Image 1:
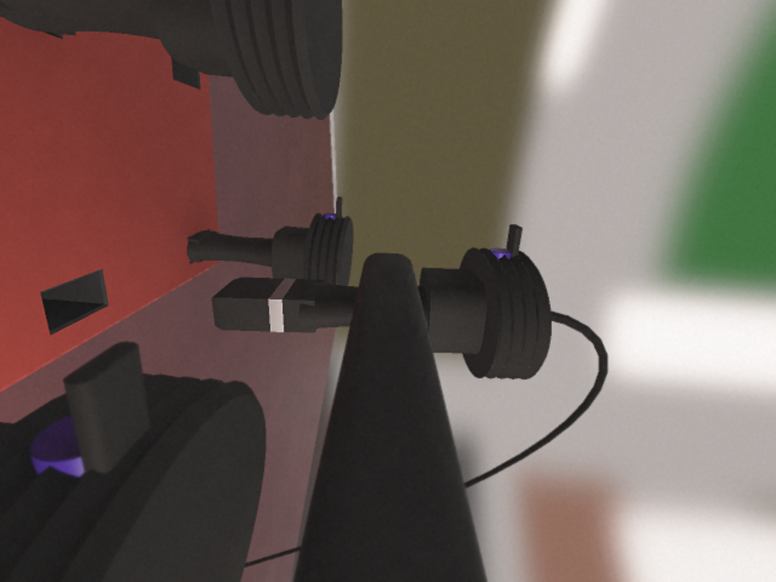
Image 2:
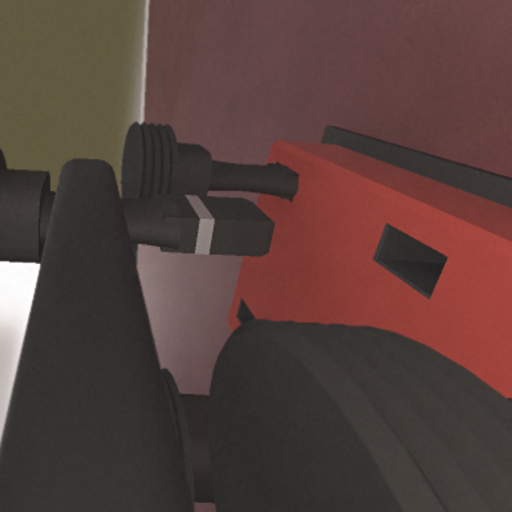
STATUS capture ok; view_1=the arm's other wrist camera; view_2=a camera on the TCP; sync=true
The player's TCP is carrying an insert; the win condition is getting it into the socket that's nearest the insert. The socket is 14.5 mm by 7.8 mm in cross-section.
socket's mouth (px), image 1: [78, 299]
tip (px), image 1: [224, 301]
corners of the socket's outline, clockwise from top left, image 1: [43, 293], [101, 271], [106, 304], [52, 331]
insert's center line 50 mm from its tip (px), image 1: [438, 308]
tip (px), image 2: [260, 226]
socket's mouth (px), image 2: [406, 258]
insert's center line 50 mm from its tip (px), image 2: [28, 214]
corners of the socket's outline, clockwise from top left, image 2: [387, 225], [444, 258], [428, 295], [375, 258]
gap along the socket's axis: 27 mm
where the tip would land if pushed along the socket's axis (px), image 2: [379, 235]
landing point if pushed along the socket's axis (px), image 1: [108, 291]

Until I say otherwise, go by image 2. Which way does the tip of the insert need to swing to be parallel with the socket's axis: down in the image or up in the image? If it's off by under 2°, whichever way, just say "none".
none

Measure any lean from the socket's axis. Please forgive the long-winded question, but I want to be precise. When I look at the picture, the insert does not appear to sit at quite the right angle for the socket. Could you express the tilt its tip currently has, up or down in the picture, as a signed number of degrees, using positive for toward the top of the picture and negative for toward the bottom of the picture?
+2°

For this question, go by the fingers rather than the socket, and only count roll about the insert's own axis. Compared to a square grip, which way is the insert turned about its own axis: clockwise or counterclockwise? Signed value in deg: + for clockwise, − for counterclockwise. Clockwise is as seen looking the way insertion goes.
0

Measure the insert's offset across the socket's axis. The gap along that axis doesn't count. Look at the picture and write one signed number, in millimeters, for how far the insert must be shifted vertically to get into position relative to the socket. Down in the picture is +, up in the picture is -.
+4 mm

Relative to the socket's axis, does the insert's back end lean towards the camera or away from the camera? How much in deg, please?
away, 3°

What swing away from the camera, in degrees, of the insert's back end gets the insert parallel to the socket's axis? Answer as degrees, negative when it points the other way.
-3

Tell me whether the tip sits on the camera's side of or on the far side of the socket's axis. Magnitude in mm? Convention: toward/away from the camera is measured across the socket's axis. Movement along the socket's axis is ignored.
far side, 7 mm

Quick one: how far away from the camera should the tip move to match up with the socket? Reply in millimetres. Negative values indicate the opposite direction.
-7
